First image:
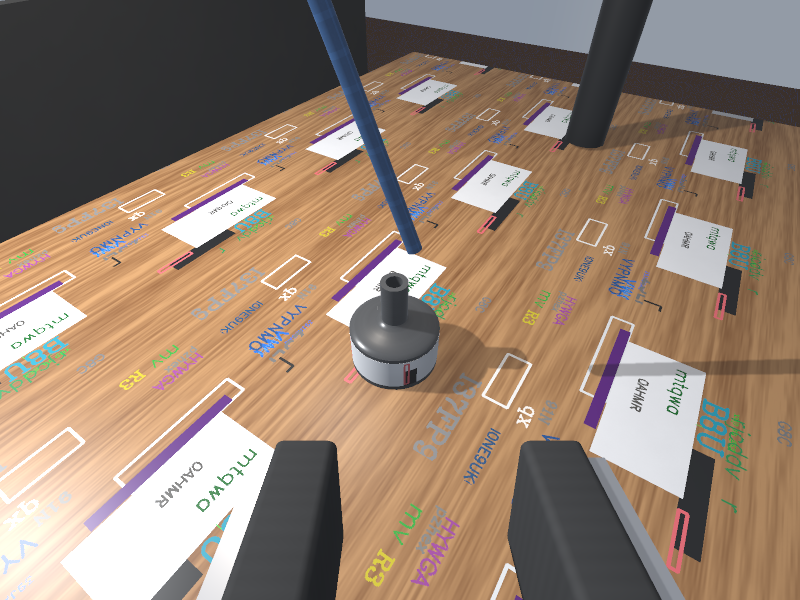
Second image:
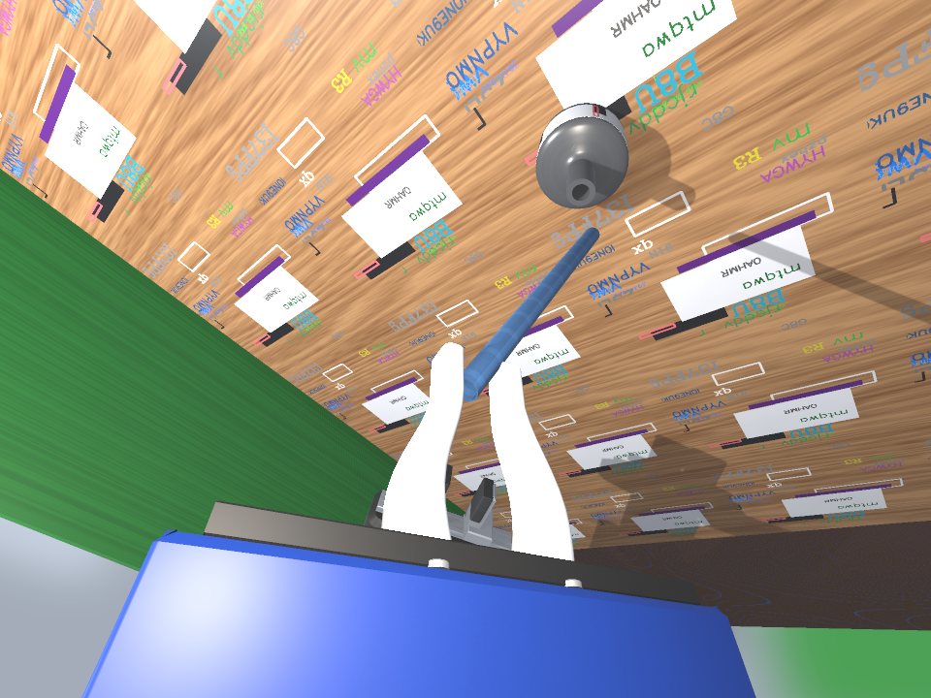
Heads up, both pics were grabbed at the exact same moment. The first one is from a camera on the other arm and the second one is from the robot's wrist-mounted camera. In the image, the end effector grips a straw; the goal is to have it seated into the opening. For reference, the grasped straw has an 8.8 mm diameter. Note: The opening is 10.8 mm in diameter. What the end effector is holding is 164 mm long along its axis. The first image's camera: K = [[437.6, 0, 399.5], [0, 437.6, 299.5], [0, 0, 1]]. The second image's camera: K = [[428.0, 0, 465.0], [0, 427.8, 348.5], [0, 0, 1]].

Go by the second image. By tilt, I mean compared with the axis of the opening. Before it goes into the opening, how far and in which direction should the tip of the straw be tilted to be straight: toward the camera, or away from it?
14° toward the camera

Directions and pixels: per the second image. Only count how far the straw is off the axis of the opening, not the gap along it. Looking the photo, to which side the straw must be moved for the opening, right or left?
Left

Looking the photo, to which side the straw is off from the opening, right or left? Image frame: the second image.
Right

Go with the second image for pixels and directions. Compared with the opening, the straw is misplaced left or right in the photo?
Right

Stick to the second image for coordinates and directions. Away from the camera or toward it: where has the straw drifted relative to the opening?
Away from it

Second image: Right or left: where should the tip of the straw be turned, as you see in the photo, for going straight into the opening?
left

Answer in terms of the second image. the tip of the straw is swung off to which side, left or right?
right

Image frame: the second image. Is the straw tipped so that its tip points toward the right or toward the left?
Its tip points toward the right.
